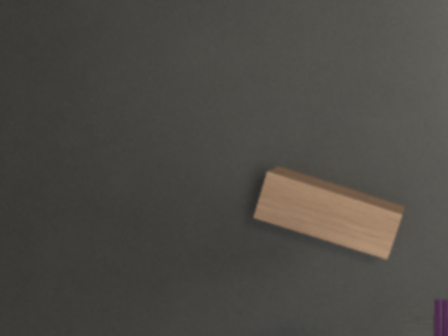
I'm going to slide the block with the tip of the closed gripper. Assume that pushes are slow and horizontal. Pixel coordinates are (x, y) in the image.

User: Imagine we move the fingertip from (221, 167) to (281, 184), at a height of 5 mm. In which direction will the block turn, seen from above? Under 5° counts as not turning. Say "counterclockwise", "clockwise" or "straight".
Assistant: straight
